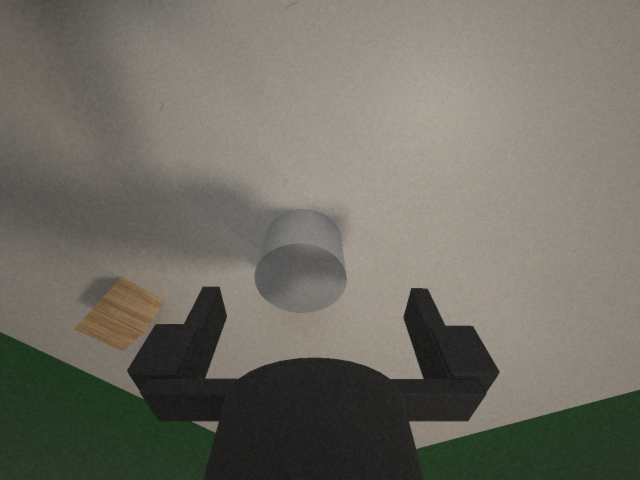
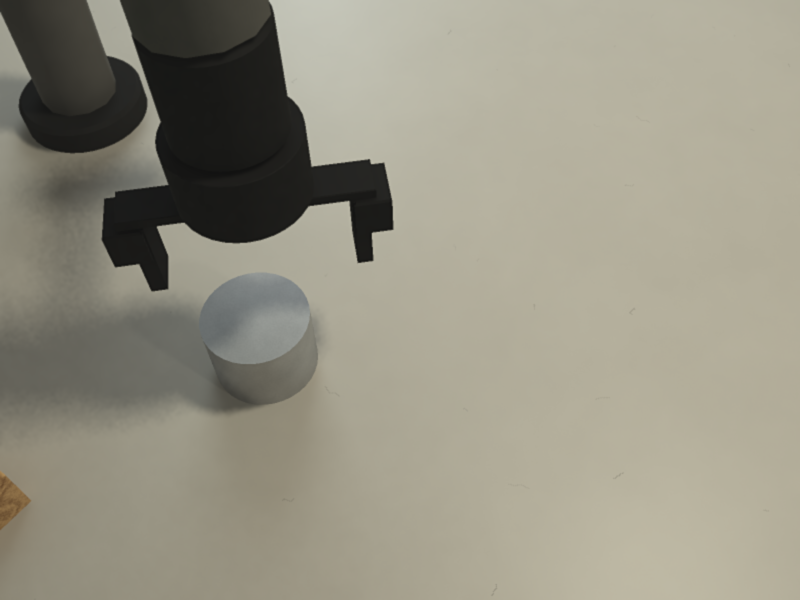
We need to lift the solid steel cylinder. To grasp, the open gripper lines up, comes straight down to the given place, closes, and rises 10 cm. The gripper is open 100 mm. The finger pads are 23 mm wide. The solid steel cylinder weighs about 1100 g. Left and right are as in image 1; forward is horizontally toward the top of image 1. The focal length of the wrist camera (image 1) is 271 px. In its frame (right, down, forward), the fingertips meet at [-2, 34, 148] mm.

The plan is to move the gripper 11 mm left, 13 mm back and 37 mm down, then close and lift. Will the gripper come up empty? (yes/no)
no

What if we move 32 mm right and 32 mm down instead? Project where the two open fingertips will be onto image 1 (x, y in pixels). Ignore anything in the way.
[288, 265] and [443, 266]

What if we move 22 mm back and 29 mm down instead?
[242, 293] and [389, 294]

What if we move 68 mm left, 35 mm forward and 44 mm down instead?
[121, 208] and [287, 210]

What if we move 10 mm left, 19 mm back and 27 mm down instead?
[225, 292] and [375, 293]

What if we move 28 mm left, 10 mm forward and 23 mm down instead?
[184, 262] and [352, 263]

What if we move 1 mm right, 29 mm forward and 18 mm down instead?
[224, 239] and [408, 241]

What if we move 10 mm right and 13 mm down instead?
[247, 285] and [418, 286]

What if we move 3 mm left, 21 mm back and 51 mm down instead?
[245, 271] and [379, 272]
